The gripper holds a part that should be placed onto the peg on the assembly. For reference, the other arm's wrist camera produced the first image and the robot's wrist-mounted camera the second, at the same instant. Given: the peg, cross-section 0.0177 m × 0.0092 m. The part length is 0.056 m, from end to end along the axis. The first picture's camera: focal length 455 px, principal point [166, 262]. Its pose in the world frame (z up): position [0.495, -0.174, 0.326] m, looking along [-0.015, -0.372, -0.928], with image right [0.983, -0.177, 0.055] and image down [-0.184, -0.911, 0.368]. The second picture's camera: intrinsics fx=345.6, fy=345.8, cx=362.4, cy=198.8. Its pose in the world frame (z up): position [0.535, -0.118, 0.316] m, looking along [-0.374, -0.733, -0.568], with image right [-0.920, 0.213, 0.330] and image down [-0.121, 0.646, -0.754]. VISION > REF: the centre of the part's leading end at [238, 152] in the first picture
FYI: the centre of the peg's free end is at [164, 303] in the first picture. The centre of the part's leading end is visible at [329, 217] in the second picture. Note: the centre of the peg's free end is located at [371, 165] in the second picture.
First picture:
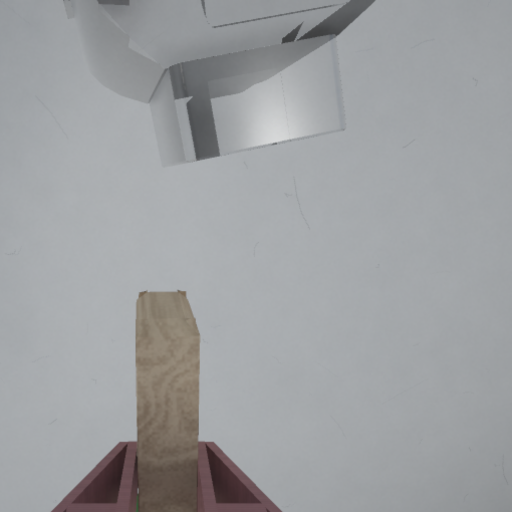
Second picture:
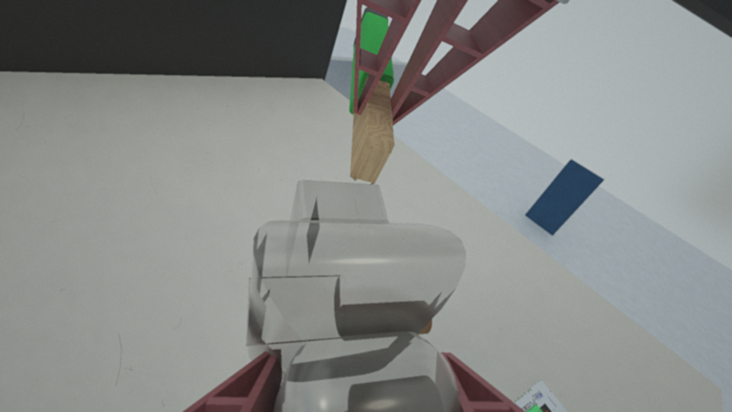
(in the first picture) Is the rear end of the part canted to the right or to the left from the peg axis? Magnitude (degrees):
Left, 11.4°
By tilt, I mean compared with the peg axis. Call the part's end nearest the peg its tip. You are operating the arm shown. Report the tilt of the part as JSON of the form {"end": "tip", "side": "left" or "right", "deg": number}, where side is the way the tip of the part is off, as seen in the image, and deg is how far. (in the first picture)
{"end": "tip", "side": "right", "deg": 11.4}
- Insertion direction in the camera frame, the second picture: [0.01, -0.72, 0.69]
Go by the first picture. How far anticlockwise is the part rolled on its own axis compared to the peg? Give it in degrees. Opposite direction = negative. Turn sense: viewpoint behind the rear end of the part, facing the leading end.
4.1
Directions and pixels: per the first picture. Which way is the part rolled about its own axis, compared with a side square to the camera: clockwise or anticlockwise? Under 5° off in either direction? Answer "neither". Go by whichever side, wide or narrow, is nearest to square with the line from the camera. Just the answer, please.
Anticlockwise
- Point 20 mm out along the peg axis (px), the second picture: [371, 212]
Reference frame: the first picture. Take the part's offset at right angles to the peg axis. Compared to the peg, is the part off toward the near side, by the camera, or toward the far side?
Toward the far side, 3.9 mm.
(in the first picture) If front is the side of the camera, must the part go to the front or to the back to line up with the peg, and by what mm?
To the front, 3.9 mm.
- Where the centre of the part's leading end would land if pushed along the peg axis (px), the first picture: [233, 298]
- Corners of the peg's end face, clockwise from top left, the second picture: [368, 142], [393, 149], [374, 186], [351, 180]
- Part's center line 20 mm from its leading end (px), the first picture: [215, 13]
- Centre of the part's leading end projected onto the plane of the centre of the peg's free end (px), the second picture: [335, 161]
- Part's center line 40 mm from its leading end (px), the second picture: [350, 376]
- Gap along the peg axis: 23.4 mm
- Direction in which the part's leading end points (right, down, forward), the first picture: [0.20, 0.96, 0.20]
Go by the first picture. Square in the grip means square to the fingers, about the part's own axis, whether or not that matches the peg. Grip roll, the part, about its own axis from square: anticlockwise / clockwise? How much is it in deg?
Clockwise, 14.9°
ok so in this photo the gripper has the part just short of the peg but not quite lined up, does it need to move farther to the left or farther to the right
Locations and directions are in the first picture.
farther to the left
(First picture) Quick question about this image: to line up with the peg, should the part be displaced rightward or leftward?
It should be displaced leftward.
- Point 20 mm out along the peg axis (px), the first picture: [164, 175]
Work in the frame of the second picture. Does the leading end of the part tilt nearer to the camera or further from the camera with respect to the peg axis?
Nearer
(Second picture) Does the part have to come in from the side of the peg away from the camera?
No
